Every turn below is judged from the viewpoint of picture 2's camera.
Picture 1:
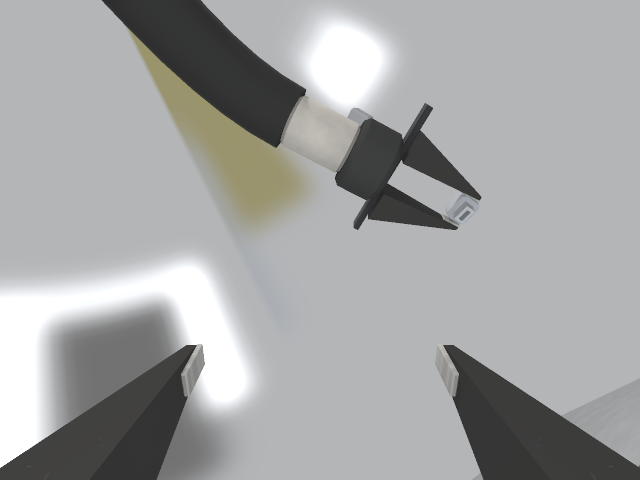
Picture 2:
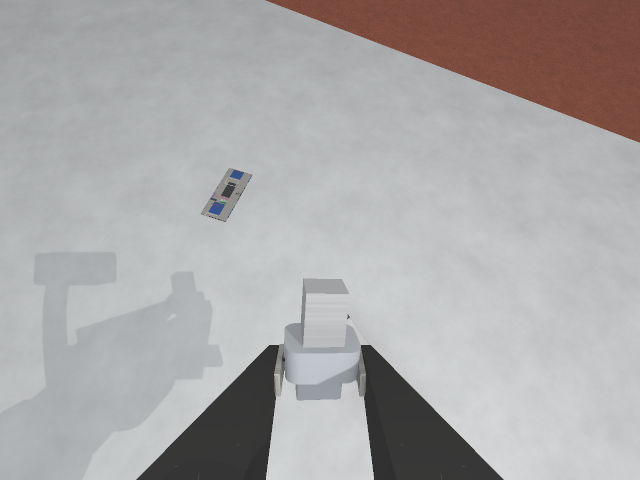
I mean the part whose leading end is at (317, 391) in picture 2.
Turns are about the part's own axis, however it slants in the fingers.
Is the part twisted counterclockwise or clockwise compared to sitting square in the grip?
counterclockwise
